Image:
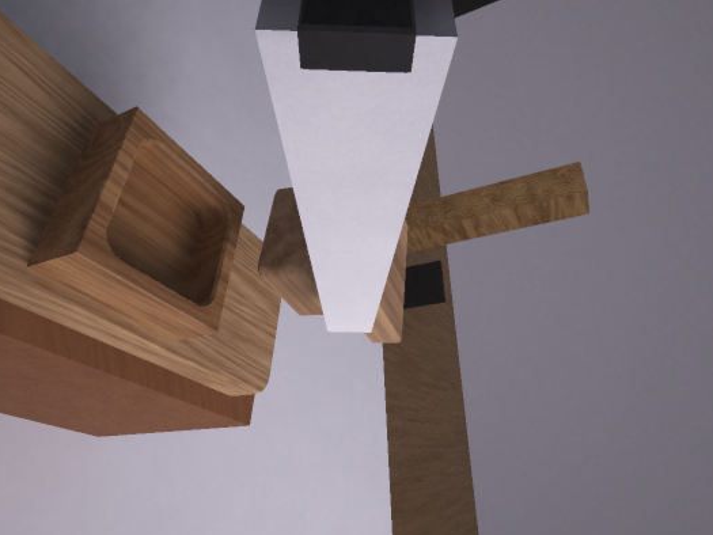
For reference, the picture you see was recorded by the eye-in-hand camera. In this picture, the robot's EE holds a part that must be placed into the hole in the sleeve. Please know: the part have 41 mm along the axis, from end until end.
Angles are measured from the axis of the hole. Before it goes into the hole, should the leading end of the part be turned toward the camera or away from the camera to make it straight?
away

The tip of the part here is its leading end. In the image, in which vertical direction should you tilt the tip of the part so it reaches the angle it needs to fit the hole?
Down

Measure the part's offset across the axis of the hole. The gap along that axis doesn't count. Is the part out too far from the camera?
Yes

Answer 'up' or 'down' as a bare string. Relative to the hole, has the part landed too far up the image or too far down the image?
down

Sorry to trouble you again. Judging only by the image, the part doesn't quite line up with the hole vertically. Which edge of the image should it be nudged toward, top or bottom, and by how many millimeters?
Top, 20.3 mm

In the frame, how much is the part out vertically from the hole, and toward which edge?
20.3 mm, toward the bottom edge
